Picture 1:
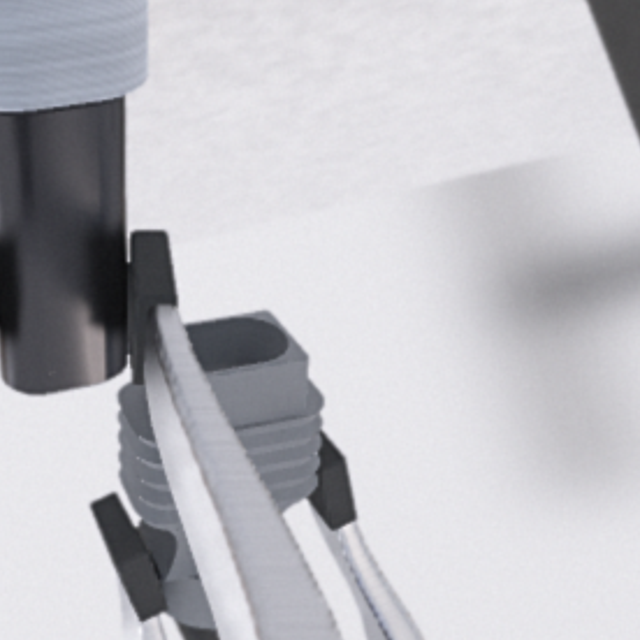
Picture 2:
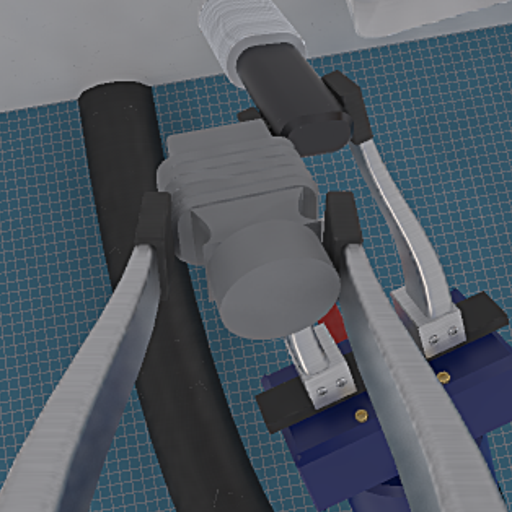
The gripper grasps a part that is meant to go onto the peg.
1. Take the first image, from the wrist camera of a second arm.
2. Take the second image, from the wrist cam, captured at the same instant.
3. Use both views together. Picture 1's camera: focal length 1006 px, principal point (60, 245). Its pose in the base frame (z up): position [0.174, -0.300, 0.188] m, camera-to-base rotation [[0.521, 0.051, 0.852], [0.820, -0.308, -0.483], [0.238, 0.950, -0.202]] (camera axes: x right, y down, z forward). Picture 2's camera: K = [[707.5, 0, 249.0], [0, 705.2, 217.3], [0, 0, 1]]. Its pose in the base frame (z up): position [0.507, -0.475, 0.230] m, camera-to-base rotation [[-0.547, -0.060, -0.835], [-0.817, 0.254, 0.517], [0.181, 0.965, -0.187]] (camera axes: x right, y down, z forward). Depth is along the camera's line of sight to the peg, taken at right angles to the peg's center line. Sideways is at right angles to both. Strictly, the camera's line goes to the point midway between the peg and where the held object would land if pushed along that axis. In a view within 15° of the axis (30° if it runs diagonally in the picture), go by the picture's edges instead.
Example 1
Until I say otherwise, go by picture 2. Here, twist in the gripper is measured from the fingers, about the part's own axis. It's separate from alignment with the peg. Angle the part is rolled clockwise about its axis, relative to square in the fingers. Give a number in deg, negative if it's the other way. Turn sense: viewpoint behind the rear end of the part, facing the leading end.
-3
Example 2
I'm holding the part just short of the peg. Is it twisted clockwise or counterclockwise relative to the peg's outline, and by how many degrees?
Counterclockwise, 3 degrees.
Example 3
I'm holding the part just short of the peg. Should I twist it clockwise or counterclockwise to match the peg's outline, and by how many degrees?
Clockwise, 3 degrees.
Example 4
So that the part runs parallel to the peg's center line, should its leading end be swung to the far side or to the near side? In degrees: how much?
1° to the far side
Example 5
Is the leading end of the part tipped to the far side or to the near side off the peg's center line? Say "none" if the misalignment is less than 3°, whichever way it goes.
none
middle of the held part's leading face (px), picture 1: (221, 343)
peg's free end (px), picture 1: (64, 373)
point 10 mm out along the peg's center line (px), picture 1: (66, 419)
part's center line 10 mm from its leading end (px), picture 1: (220, 388)
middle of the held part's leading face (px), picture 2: (217, 154)
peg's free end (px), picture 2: (319, 138)
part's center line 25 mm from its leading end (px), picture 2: (240, 206)
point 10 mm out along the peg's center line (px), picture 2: (331, 156)
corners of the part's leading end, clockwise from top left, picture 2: (165, 135), (263, 117), (265, 172), (173, 190)
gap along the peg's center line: 0.3 mm
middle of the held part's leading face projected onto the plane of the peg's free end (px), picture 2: (217, 153)
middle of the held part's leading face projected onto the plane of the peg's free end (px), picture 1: (221, 342)
